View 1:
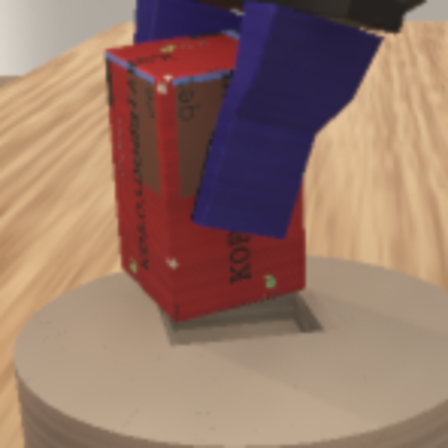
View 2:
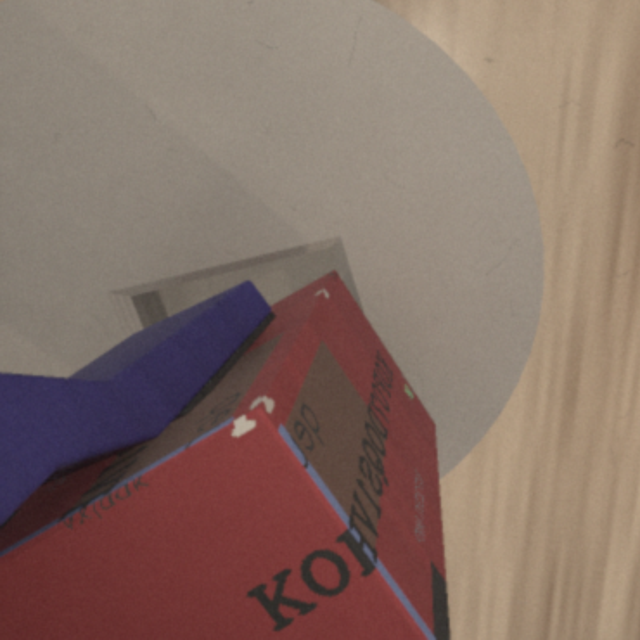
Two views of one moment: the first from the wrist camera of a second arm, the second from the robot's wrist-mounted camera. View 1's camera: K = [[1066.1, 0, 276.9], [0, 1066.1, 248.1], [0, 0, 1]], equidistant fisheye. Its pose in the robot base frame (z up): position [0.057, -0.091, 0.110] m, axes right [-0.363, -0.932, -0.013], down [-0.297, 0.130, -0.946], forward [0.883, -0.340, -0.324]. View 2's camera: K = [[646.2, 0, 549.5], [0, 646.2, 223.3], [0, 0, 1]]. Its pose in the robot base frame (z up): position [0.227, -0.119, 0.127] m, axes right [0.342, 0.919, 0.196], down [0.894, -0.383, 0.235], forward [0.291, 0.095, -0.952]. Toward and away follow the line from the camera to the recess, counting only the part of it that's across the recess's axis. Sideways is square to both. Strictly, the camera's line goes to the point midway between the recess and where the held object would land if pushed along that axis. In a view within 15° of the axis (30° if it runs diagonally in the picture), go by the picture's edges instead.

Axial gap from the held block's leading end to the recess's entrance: 4.8 mm
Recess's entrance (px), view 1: (239, 306)
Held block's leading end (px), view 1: (210, 279)

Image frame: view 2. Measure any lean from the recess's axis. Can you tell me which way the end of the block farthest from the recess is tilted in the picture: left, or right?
Left

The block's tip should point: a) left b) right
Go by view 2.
a

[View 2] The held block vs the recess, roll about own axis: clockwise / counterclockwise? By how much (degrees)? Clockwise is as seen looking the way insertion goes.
Counterclockwise, 16 deg

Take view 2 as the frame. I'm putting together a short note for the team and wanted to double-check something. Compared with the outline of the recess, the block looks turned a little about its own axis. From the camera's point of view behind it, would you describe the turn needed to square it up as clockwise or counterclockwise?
Clockwise

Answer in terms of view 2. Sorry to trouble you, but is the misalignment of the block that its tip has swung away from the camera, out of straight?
Yes

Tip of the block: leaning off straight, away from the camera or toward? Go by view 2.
Away

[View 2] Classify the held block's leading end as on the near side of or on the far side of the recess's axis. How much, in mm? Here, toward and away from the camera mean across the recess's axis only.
Far side, 1.1 mm

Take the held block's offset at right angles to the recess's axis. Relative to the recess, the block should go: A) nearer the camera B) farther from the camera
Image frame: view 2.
A
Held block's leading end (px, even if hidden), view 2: (301, 398)
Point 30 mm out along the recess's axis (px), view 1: (236, 173)
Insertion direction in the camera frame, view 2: [-0.20, -0.23, 0.95]
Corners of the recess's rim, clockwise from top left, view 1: (160, 288), (293, 276), (327, 326), (178, 341)
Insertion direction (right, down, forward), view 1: [0.01, 0.95, 0.32]
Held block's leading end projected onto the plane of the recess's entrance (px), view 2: (306, 384)
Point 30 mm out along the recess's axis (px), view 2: (205, 475)

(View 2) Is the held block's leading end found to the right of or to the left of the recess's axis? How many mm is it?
Right, 7.6 mm

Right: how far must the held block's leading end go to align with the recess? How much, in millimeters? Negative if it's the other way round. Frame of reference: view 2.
-7.6
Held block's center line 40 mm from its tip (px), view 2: (233, 563)
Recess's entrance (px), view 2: (262, 363)
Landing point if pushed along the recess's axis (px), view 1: (211, 299)
